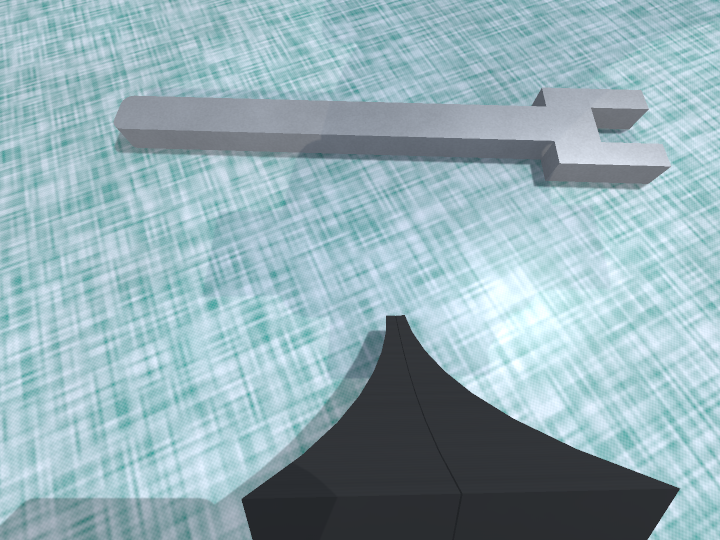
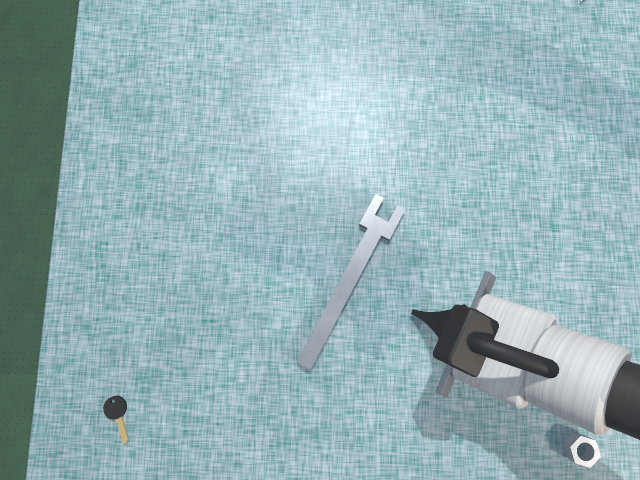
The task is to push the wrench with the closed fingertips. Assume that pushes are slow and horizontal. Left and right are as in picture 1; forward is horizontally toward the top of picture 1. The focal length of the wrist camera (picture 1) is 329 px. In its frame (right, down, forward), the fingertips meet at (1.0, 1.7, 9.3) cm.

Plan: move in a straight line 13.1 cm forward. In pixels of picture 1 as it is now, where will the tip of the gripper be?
(382, 28)

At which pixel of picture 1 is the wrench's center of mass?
(406, 129)

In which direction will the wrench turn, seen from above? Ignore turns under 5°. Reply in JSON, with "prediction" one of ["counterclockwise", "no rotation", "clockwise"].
{"prediction": "clockwise"}
